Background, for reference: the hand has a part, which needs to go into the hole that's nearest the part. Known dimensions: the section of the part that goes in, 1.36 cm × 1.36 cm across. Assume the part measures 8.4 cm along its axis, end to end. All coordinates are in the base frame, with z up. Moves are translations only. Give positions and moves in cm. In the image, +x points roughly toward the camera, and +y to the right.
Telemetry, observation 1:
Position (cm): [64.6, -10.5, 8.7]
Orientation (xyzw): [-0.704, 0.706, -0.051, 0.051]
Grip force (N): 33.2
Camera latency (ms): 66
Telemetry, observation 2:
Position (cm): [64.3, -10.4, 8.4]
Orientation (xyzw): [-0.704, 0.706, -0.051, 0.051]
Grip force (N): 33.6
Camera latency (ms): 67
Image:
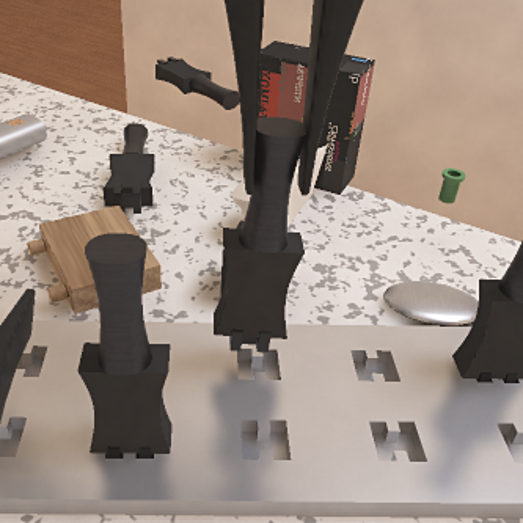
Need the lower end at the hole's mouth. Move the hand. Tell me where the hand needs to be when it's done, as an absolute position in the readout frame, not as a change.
[64.4, -9.9, 7.2]

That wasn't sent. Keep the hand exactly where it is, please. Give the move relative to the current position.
[0.0, 0.0, 0.0]

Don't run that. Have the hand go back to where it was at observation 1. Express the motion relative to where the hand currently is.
[0.3, -0.1, 0.3]
